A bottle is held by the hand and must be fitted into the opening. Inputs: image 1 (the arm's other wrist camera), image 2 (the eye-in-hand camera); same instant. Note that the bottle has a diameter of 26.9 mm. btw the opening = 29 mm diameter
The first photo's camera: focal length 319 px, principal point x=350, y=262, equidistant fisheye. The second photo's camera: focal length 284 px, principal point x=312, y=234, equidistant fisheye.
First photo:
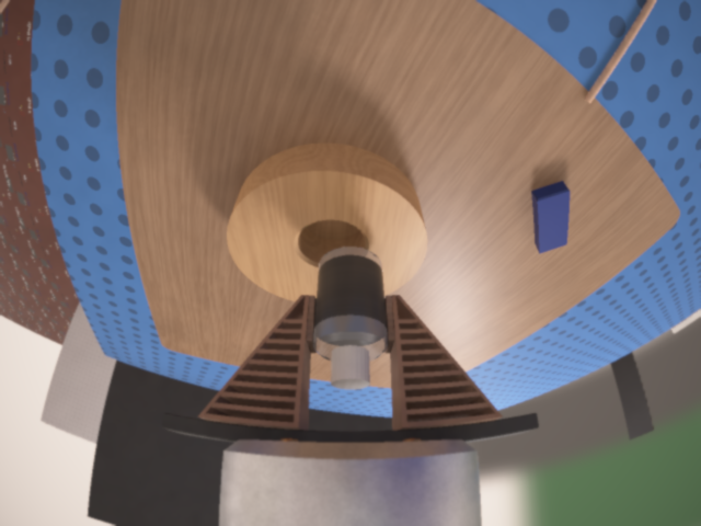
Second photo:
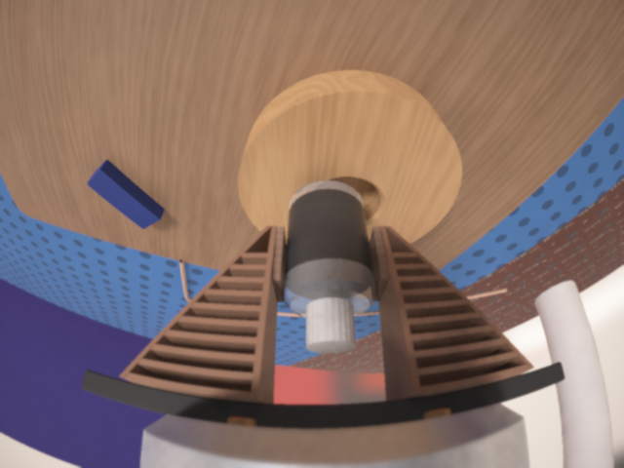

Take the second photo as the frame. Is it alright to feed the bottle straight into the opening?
Not yet. Move the bottle 7 mm to the right and 7 mm away from the viewer. Then push it straight in.
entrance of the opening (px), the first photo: x=331, y=246
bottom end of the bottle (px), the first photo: x=350, y=264
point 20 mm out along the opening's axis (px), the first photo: x=329, y=286
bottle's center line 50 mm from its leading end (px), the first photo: x=350, y=378
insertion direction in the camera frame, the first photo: [0.00, -0.78, 0.62]
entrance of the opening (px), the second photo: x=345, y=206
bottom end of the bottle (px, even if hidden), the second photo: x=326, y=204
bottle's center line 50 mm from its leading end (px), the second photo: x=330, y=339
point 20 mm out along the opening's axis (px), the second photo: x=349, y=248
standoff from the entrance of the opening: 4 mm
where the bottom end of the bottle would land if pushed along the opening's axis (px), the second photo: x=325, y=195
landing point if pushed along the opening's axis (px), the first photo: x=350, y=256
